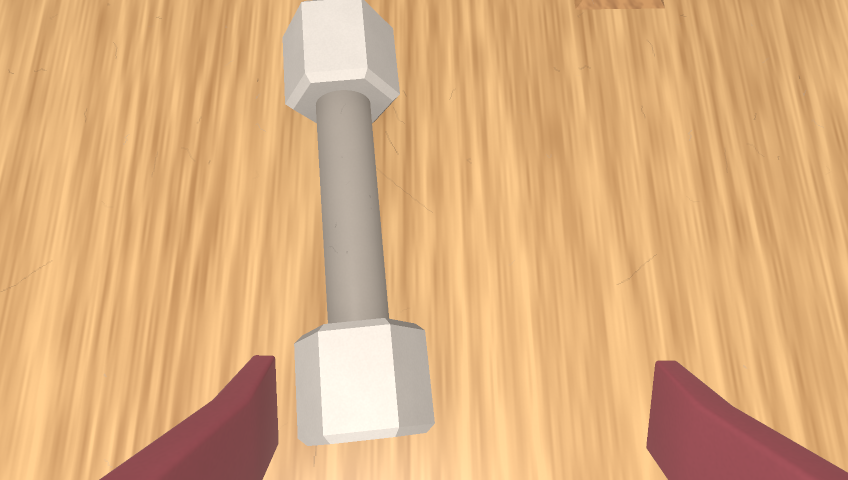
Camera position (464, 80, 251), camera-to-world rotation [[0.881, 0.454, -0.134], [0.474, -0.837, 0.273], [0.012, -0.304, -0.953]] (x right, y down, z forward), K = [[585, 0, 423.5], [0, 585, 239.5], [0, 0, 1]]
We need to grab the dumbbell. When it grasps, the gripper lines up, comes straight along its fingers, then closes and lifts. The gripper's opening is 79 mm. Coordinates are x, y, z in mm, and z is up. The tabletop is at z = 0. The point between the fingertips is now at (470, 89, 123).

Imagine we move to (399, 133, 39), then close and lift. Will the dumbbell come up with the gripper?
No.
